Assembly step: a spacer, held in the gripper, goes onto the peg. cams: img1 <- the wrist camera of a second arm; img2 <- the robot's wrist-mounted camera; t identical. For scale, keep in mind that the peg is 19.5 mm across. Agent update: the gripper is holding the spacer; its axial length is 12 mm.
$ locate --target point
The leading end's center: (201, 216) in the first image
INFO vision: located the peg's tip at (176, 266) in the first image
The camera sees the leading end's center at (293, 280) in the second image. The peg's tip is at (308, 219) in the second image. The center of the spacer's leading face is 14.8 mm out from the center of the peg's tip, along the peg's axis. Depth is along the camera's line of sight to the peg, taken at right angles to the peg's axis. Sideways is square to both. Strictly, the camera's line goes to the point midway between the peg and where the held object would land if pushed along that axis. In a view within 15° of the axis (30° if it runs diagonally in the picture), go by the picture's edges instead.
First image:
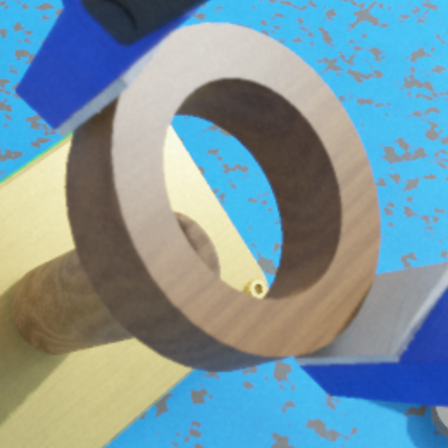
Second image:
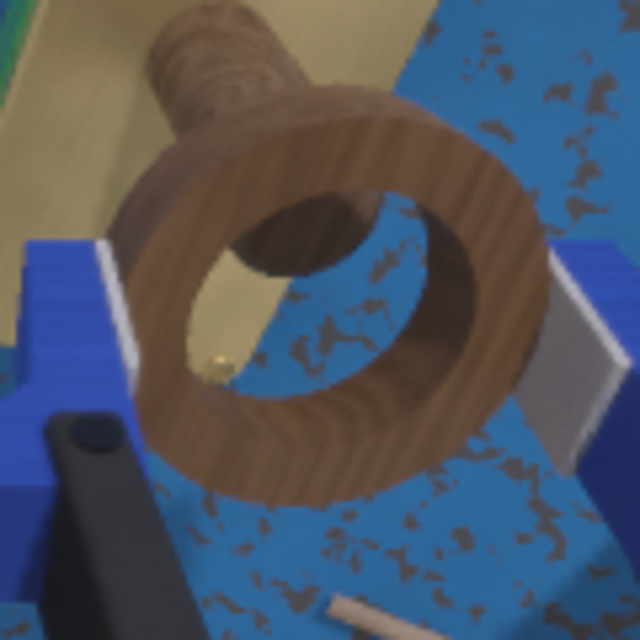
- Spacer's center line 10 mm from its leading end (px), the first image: (248, 192)
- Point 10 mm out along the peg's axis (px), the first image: (210, 254)
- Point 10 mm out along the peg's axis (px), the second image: (334, 261)
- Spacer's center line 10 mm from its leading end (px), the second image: (324, 318)
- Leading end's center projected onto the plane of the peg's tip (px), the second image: (257, 216)
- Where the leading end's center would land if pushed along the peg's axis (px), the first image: (150, 238)
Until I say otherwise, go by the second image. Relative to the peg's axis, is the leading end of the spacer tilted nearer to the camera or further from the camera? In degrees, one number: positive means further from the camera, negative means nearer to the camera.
6
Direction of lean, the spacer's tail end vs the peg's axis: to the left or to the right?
Right
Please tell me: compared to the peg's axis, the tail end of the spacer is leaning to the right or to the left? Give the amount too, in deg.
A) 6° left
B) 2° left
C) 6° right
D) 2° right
C
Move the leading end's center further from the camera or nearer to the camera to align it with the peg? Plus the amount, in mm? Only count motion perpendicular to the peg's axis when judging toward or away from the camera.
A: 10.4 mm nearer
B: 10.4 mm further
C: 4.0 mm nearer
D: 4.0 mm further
D
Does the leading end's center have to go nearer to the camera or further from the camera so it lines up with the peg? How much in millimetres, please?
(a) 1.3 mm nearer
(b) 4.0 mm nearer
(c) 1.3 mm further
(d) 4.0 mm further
d
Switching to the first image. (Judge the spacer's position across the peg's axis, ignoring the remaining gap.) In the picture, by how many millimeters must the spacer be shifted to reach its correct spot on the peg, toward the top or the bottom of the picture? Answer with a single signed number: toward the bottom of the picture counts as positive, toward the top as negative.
+5.7 mm
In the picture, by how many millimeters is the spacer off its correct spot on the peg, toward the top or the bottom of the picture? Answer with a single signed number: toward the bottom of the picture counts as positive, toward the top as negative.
-5.7 mm
